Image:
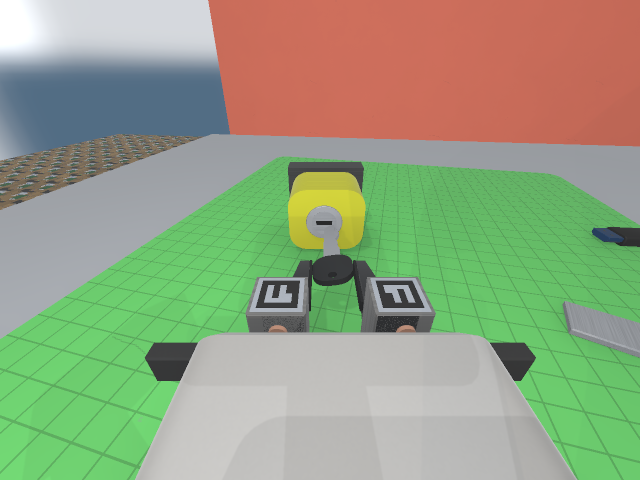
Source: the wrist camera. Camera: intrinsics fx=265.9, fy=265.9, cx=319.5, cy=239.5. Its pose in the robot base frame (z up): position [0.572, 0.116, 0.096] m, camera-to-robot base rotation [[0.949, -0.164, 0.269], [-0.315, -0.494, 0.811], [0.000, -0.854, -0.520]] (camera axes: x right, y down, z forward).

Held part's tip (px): [332, 226]
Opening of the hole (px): [324, 223]
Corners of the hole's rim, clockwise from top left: [316, 221], [332, 221], [332, 225], [316, 225]
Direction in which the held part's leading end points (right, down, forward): [0.03, -0.52, 0.85]
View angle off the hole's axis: 27.7°
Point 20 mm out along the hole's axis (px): [324, 240]
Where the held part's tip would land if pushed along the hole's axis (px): [331, 224]
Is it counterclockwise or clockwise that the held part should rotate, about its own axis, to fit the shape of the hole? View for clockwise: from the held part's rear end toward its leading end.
Clockwise
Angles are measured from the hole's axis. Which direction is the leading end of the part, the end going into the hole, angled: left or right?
right
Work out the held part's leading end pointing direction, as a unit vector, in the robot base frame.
[0.34, 0.94, 0.00]
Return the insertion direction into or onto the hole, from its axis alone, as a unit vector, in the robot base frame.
[0.31, 0.95, 0.00]
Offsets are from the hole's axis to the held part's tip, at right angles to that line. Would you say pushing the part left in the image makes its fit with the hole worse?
No
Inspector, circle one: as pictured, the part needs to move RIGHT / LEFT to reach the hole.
Left
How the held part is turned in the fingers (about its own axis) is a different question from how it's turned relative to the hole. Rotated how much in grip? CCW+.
+10.1°
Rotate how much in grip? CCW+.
-10.1°
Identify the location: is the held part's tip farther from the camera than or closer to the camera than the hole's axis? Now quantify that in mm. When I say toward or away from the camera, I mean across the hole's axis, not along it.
Farther, 1.0 mm
